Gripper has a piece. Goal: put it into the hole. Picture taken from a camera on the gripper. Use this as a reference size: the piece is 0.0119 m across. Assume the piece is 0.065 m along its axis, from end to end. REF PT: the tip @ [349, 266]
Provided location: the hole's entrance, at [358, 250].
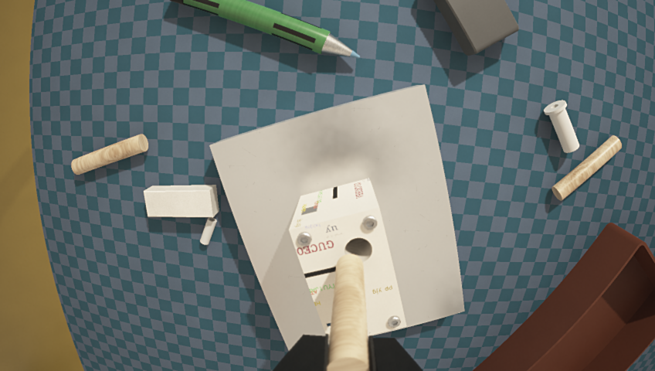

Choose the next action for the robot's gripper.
Shift the piece 4.3 mm right and 5.0 mm to the near side. Then slide it straight in.
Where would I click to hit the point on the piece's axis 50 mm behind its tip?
[348, 338]
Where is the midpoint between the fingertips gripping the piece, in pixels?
[347, 348]
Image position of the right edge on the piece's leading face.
[363, 265]
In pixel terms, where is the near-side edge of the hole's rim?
[357, 237]
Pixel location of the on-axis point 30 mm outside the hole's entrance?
[362, 285]
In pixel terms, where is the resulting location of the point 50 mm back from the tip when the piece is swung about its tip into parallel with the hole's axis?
[353, 341]
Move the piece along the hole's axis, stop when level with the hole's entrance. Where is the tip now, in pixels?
[349, 261]
